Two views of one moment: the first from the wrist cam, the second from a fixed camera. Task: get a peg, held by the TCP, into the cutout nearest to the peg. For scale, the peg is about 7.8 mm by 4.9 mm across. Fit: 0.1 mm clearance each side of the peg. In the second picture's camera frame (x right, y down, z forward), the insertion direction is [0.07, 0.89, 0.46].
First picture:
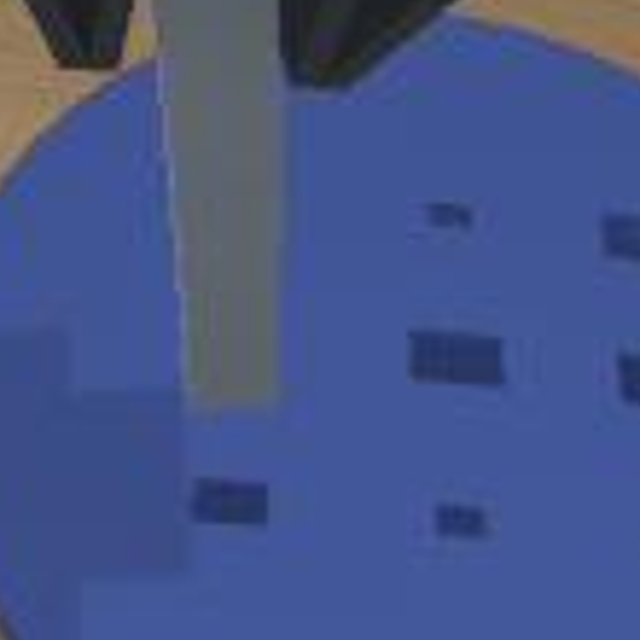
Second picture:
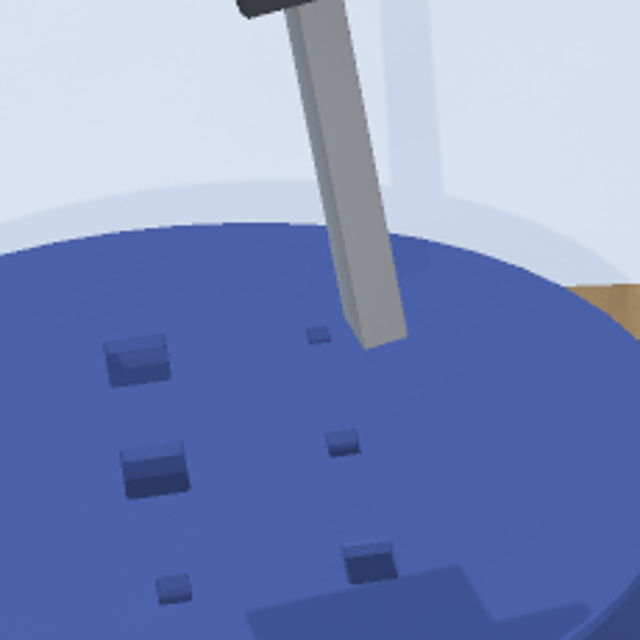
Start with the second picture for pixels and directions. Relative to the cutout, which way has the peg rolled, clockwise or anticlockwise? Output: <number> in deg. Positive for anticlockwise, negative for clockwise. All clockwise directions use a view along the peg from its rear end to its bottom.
9

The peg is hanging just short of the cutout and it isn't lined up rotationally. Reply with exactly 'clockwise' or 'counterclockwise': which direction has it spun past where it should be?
counterclockwise

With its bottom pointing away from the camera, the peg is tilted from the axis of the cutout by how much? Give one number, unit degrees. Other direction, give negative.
2

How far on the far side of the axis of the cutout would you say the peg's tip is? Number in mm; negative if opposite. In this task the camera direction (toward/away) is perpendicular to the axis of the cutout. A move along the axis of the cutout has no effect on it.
0

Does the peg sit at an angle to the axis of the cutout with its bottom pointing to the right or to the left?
Right

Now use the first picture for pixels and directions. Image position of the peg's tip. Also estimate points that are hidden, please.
(230, 386)

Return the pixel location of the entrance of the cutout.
(230, 501)

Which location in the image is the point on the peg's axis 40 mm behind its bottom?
(215, 34)

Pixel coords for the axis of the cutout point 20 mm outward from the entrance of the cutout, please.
(233, 406)

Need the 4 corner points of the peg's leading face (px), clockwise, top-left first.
(184, 368), (270, 361), (277, 405), (189, 412)

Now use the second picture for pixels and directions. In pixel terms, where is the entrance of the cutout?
(370, 560)

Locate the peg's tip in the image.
(376, 325)

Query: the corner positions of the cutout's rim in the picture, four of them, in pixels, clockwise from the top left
(342, 544), (389, 537), (398, 576), (350, 583)

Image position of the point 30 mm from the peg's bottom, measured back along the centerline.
(328, 79)

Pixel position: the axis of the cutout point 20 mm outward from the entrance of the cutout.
(353, 401)

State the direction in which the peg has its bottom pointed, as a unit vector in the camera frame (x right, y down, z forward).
[0.14, 0.86, 0.49]

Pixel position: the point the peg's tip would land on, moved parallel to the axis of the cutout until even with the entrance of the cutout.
(400, 557)

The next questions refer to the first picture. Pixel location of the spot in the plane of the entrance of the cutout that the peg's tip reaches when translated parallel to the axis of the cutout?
(226, 527)
